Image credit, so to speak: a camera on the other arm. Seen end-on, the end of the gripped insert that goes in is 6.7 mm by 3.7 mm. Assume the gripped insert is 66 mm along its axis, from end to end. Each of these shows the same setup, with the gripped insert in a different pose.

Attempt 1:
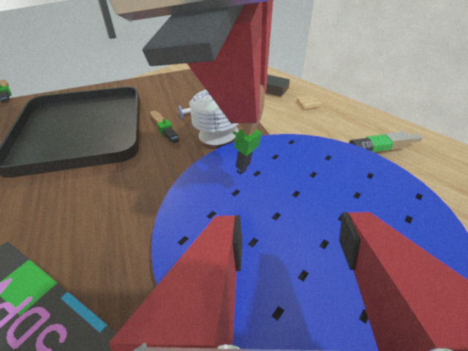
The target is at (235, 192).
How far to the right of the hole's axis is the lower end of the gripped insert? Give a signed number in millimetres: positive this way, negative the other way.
+4.1
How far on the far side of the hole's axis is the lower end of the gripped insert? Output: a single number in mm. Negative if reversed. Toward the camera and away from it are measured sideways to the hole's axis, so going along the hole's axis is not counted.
-2.2
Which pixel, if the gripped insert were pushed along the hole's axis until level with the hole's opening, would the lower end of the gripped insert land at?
(241, 194)
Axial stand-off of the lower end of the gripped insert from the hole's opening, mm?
24.0 mm

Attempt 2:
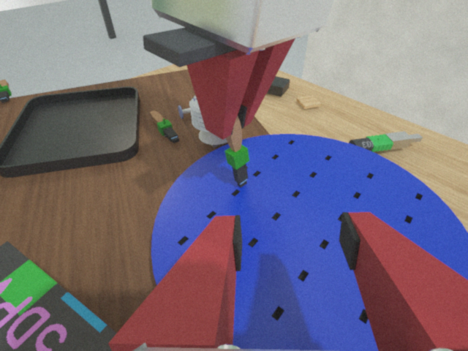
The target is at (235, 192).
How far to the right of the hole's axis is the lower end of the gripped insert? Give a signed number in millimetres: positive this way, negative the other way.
+5.0
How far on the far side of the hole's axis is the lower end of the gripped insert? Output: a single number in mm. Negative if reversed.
+8.1
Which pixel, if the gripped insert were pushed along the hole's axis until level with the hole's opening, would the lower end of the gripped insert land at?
(242, 185)
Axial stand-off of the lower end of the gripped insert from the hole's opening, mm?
0.6 mm

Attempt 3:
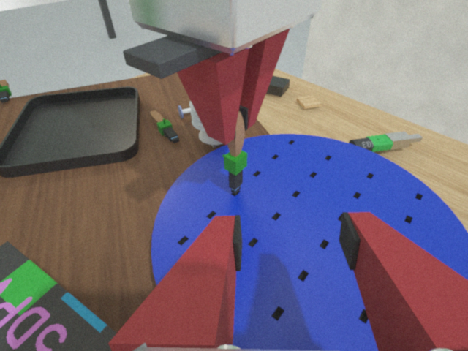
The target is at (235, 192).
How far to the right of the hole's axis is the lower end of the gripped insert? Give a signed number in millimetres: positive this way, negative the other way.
0.0
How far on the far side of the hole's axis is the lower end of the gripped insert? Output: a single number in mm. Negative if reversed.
0.0
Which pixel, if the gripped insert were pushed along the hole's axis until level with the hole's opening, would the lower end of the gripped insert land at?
(235, 192)
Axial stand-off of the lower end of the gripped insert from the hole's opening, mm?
2.2 mm

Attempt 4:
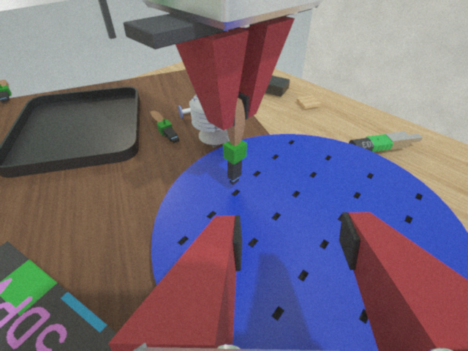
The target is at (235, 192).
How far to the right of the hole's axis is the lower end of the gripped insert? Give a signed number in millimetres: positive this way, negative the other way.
-1.0
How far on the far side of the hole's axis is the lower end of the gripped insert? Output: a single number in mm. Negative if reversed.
+4.3
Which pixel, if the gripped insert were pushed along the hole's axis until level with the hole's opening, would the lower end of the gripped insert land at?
(234, 188)
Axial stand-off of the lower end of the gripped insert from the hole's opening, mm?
7.2 mm

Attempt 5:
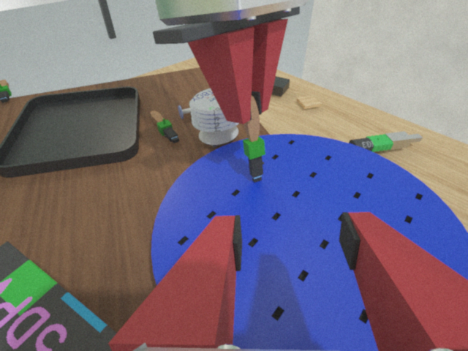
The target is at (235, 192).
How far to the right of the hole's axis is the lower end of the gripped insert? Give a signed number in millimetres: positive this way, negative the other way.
+16.1
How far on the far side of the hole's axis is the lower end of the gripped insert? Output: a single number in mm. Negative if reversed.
+13.4
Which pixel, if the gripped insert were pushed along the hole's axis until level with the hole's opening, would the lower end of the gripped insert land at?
(257, 181)
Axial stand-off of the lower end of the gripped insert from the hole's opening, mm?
0.6 mm

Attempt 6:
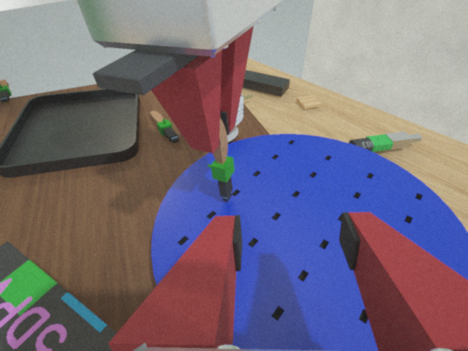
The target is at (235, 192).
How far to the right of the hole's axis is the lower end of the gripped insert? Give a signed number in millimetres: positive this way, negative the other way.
-6.1
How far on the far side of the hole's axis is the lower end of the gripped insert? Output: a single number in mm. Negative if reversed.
-8.3
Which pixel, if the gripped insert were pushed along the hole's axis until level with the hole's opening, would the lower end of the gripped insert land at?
(227, 201)
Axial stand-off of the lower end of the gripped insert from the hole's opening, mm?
3.1 mm

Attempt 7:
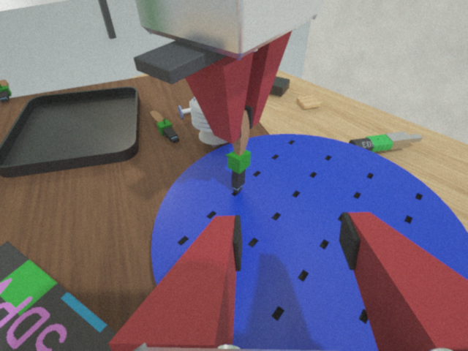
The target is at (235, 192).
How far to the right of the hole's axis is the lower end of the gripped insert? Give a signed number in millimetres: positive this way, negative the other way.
+1.5
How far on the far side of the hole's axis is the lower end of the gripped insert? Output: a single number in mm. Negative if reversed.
+2.1
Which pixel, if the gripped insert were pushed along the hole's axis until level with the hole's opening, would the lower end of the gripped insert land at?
(237, 190)
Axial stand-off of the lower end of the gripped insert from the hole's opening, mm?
0.3 mm
